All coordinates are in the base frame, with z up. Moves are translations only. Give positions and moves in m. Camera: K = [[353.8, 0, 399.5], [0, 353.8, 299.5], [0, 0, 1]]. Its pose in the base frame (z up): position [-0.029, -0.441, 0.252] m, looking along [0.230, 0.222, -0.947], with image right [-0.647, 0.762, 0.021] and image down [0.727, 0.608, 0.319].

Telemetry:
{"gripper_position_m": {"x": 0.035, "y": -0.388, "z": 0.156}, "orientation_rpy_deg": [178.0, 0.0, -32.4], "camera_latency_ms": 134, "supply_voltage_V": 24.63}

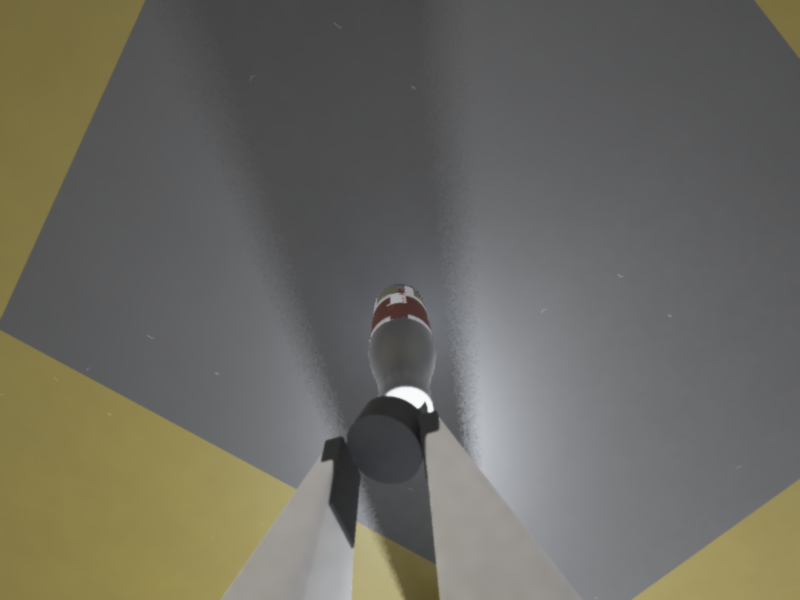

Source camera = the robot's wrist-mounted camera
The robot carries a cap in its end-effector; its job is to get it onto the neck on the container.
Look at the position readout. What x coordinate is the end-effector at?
0.035 m
